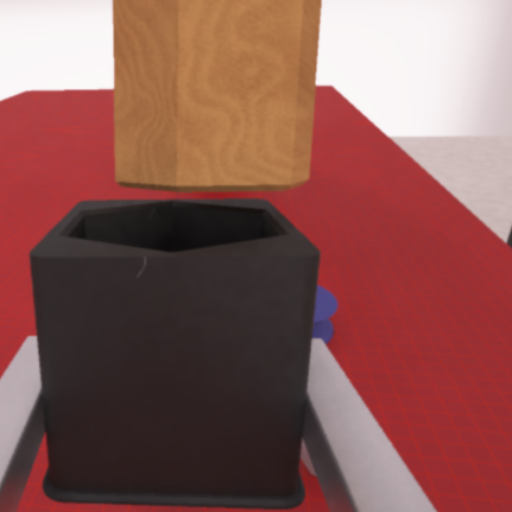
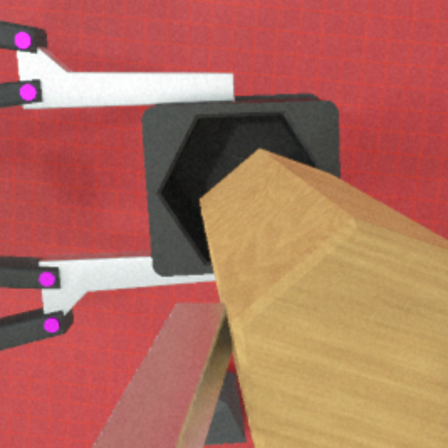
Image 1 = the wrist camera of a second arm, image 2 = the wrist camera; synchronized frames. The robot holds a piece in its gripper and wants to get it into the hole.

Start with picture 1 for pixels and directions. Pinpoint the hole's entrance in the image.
(172, 221)

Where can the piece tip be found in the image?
(213, 185)

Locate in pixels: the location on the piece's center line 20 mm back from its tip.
(215, 86)

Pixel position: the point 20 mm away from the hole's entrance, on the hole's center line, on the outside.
(172, 119)

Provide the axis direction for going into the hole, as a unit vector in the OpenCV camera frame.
[0.02, 0.95, 0.32]

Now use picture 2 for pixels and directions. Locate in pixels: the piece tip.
(272, 223)

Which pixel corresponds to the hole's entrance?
(244, 189)

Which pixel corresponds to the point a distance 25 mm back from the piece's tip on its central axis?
(286, 243)

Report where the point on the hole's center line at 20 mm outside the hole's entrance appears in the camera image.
(246, 200)

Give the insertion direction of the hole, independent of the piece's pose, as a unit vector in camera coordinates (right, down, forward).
[-0.09, -0.18, 0.98]

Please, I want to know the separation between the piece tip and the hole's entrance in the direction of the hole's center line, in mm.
6.1

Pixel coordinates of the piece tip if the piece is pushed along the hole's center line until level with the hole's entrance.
(271, 219)

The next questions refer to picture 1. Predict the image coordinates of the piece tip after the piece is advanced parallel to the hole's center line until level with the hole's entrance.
(212, 214)

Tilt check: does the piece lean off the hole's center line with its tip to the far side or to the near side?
Near side

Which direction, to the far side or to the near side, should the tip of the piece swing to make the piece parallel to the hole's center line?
Far side

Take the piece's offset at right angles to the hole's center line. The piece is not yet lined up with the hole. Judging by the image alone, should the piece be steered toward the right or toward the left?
Toward the left

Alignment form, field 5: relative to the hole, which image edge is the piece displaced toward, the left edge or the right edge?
Right edge

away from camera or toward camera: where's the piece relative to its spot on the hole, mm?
away from camera, 7.3 mm

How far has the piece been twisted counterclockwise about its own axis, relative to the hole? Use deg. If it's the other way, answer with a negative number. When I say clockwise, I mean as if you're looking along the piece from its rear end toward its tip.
-22
